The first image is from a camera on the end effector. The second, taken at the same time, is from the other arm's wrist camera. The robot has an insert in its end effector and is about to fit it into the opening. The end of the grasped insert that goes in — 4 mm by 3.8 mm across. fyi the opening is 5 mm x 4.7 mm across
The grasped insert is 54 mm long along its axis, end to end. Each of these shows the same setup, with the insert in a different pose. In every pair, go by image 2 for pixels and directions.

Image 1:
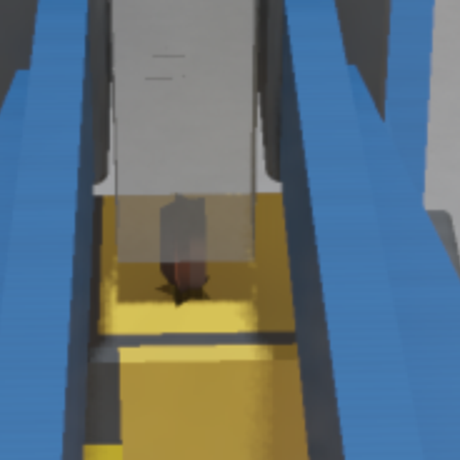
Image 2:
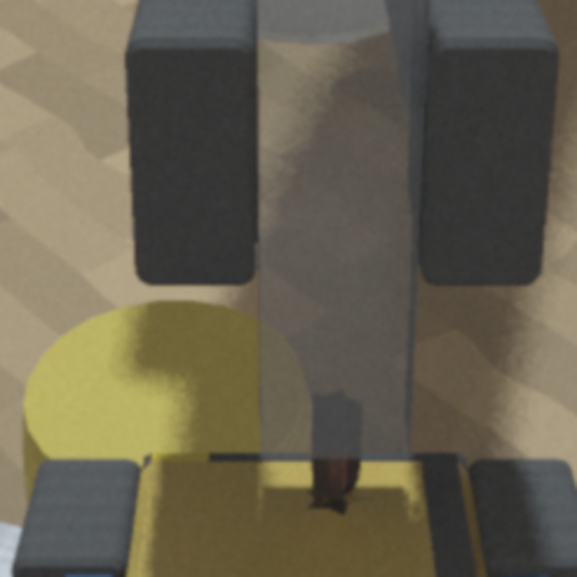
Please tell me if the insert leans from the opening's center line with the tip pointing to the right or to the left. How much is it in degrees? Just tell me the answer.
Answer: 0 deg
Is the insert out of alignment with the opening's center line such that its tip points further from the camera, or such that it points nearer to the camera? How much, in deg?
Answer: 0 deg
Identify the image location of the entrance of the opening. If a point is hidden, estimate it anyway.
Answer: (332, 498)
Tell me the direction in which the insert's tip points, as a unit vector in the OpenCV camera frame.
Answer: [0.00, 0.86, 0.51]

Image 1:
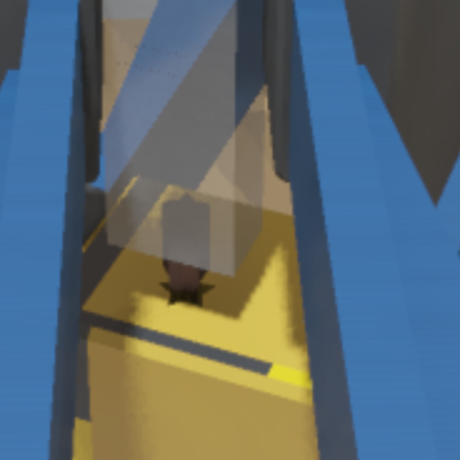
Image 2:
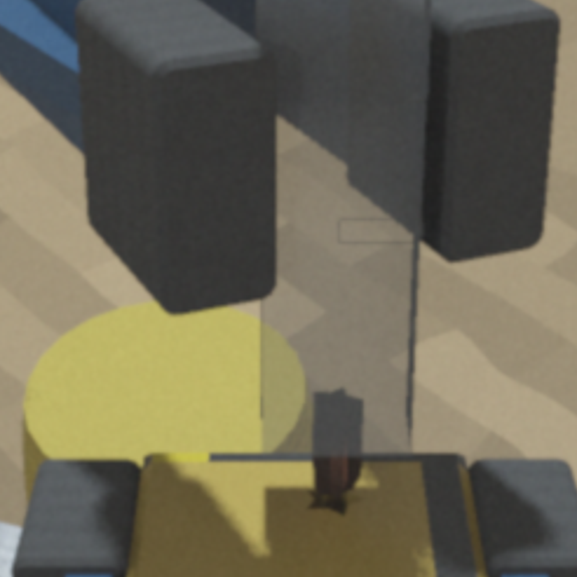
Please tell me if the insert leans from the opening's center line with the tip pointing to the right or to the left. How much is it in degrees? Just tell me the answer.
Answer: 0 deg
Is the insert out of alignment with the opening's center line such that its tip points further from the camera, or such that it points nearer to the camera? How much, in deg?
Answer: 0 deg
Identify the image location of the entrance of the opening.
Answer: (332, 498)
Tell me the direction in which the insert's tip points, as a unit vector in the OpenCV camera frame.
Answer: [0.00, 0.86, 0.51]

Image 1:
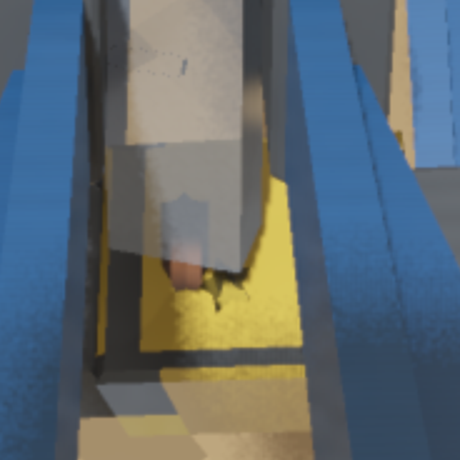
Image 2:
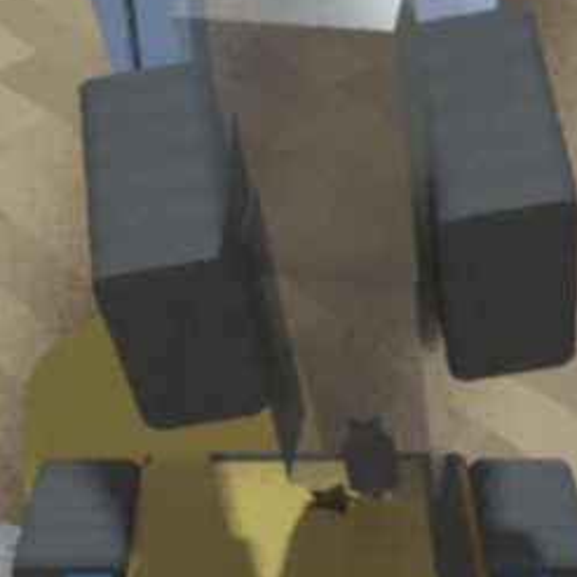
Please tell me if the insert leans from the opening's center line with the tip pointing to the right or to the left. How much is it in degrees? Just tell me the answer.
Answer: right, 6 deg
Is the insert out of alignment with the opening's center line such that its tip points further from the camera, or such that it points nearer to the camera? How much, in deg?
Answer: further, 30 deg
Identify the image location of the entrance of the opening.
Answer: (332, 498)
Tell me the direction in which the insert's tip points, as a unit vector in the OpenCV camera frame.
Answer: [0.12, 0.49, 0.86]

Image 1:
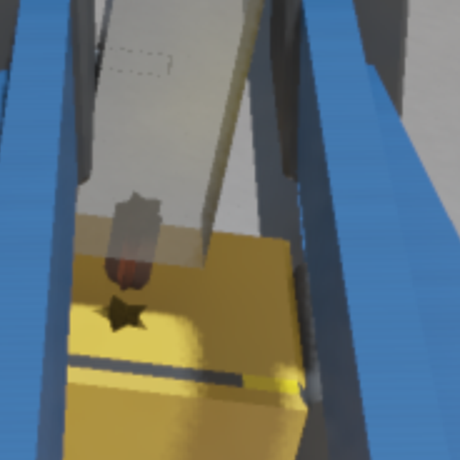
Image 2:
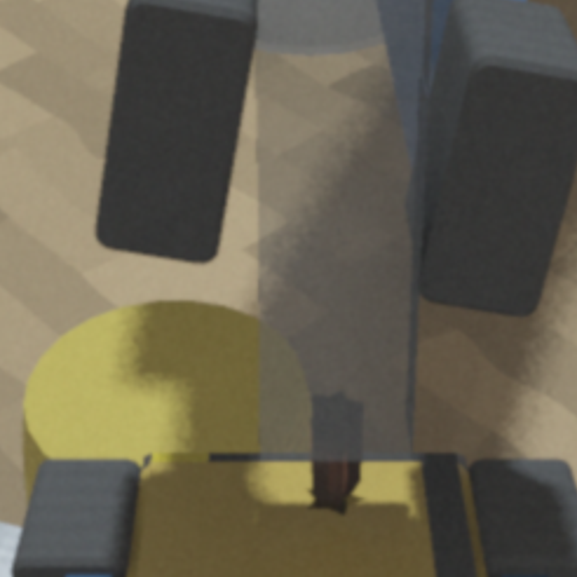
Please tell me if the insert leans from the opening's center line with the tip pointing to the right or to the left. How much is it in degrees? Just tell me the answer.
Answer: 0 deg
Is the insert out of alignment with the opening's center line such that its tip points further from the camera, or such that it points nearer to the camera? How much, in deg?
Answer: 0 deg
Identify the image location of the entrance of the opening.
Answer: (332, 498)
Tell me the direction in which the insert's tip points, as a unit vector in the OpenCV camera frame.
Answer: [0.00, 0.86, 0.51]

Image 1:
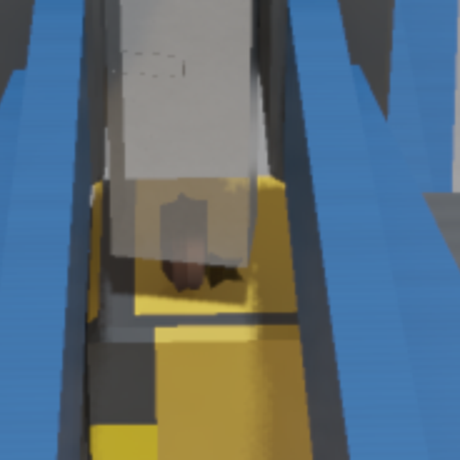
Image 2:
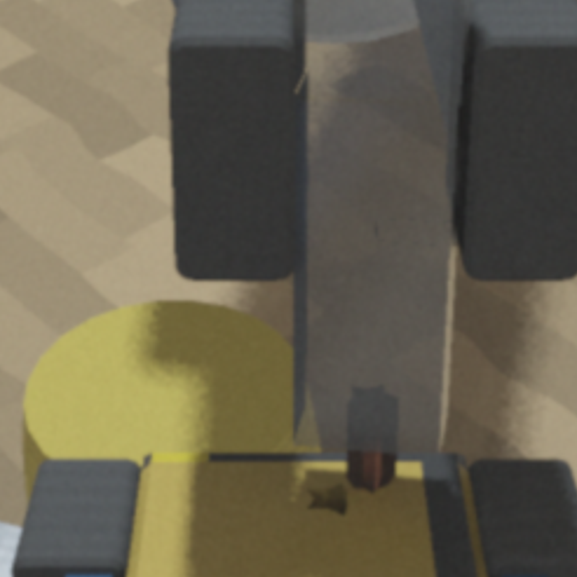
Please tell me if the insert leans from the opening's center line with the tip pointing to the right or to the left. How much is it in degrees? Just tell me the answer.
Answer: 0 deg
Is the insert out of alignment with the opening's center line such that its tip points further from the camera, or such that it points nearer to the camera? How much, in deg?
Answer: 0 deg
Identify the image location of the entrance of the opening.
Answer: (332, 498)
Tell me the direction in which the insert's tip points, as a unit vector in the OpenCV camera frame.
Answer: [0.00, 0.86, 0.51]
